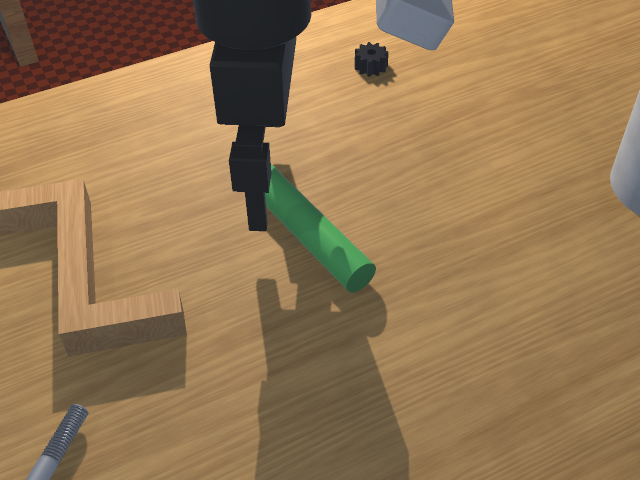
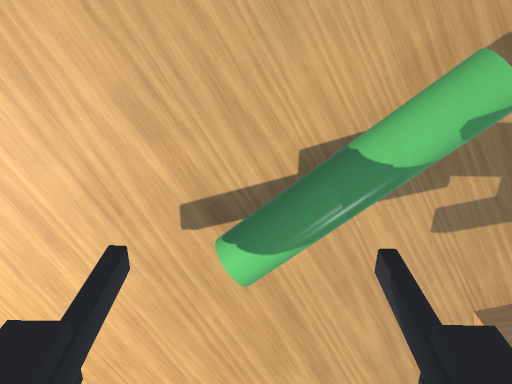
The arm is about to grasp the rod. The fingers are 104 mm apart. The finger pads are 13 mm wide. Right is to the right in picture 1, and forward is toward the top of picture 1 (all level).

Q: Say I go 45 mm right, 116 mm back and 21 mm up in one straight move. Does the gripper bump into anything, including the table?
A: No
